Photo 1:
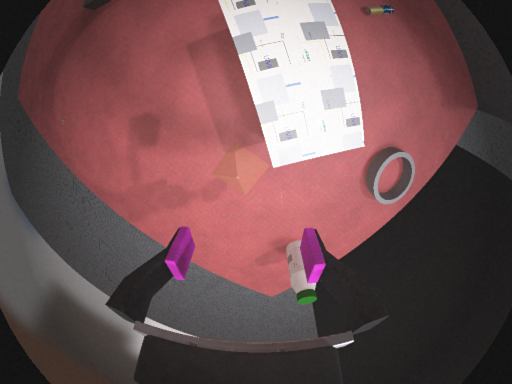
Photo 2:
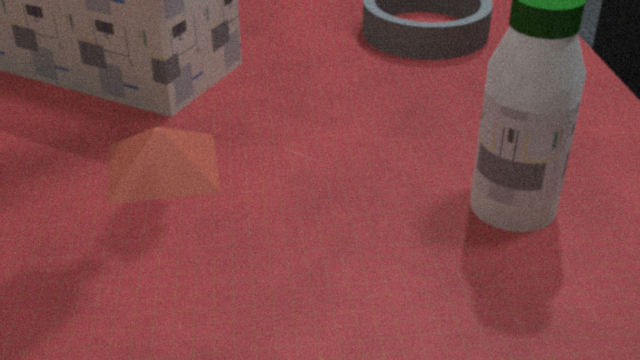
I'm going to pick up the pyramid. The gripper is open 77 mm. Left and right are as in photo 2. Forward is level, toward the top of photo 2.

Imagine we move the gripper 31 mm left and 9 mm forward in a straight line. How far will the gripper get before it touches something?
All the way
